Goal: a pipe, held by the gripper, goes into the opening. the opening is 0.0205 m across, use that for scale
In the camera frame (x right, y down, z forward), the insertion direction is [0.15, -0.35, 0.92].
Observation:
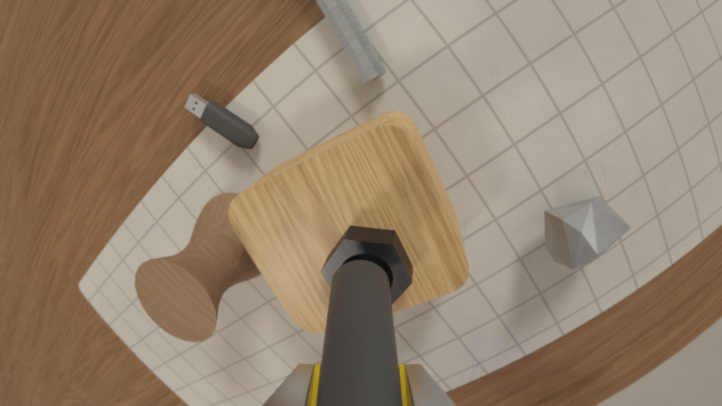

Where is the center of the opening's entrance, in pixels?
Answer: (365, 277)
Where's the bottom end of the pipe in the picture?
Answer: (360, 285)
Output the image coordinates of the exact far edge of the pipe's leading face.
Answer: (354, 307)
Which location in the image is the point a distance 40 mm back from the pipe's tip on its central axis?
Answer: (359, 372)
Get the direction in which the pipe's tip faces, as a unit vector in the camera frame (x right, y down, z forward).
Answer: [0.00, -0.35, 0.94]
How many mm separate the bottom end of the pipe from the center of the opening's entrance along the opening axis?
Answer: 14.2 mm
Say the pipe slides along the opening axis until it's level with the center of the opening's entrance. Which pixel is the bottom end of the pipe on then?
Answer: (366, 263)
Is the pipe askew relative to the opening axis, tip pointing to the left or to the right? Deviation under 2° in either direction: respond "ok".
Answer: left
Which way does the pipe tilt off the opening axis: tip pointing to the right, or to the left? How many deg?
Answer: left, 8°
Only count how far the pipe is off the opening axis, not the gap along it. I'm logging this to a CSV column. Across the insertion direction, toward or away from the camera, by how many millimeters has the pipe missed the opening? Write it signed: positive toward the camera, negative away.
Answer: 5.8
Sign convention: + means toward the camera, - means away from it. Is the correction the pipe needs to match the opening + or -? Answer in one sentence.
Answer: The correction is -.
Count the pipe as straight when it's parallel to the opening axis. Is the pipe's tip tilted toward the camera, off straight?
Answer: No.
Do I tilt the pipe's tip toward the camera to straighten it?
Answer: Yes.
